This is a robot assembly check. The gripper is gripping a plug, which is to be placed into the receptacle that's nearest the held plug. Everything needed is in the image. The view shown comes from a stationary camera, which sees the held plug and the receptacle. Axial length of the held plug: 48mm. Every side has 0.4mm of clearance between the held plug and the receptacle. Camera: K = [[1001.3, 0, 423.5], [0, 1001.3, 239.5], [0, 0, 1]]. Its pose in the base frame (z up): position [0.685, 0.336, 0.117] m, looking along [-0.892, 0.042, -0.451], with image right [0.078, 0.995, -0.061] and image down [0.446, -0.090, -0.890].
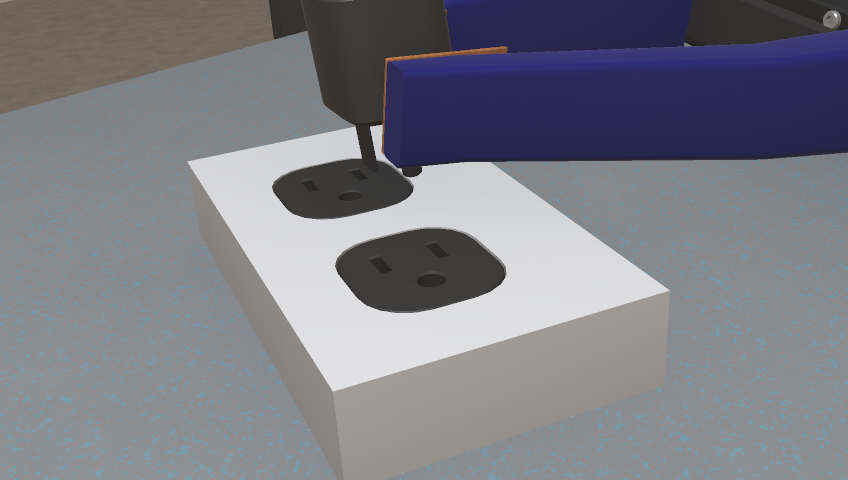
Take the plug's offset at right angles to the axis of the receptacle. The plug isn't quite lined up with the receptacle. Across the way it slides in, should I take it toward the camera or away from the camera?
toward
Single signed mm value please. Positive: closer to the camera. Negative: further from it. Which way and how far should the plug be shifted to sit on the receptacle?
4.7
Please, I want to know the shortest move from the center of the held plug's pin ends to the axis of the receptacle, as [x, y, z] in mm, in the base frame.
[4.8, -15.0, 0.0]
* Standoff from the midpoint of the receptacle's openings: 1.9 mm
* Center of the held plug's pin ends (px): [402, 166]
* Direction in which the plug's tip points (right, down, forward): [0.16, 0.87, 0.47]
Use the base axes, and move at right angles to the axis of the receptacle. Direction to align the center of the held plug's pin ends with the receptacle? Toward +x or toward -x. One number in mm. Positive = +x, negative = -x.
4.8
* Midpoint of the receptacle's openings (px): [342, 186]
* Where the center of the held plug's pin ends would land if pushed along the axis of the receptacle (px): [403, 173]
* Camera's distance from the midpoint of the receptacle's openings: 24.1 cm
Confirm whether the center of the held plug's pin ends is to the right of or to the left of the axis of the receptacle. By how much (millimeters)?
Right, 15.0 mm
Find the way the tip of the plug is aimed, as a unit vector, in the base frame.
[-0.02, 0.10, -0.99]
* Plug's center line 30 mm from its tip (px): [380, 48]
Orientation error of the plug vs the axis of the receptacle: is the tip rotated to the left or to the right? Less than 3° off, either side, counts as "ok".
Right
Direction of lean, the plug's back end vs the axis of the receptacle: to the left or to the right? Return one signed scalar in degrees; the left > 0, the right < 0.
6
